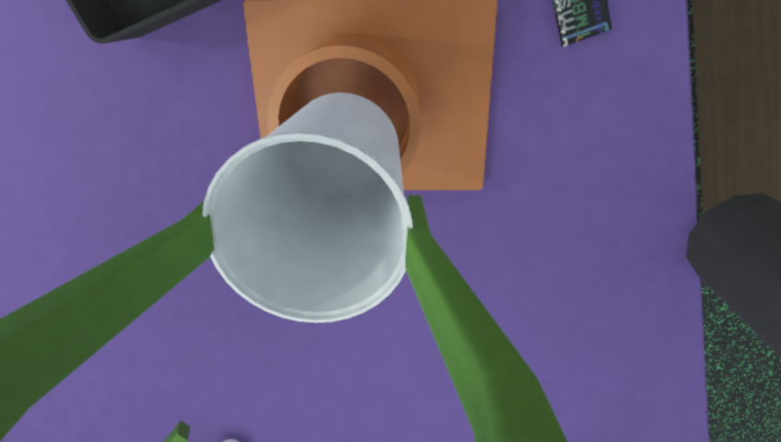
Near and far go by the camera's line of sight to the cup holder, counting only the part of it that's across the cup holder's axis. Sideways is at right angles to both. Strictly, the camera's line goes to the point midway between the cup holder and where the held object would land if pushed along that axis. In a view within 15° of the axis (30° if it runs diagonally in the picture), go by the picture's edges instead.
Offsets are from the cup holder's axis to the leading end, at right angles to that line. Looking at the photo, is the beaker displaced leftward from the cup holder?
No

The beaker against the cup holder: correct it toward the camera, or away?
toward the camera
